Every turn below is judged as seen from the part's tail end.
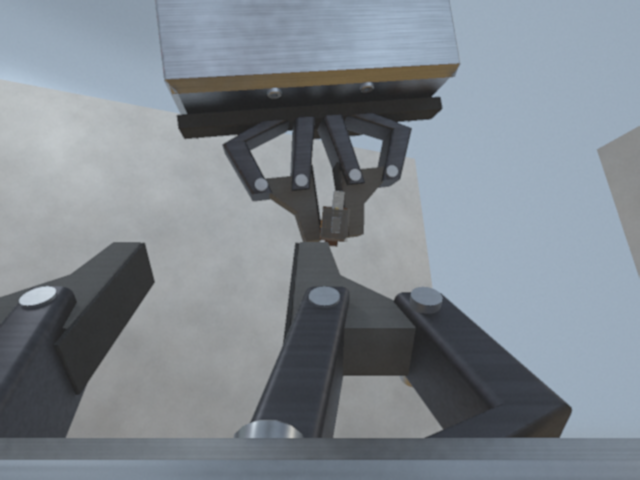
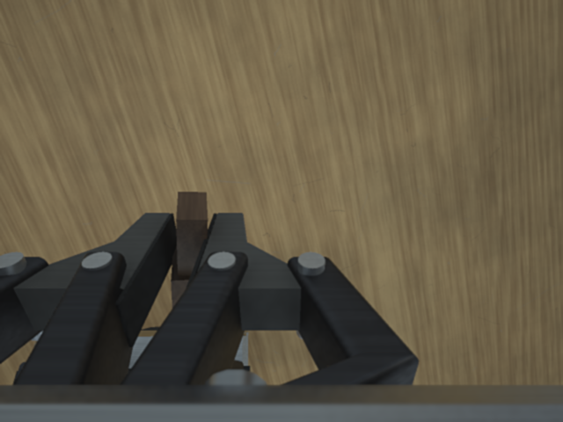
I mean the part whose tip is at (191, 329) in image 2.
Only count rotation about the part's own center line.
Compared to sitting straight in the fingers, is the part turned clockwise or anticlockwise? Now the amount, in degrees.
11.8 degrees anticlockwise
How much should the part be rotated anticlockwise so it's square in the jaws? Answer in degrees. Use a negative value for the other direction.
-11.8
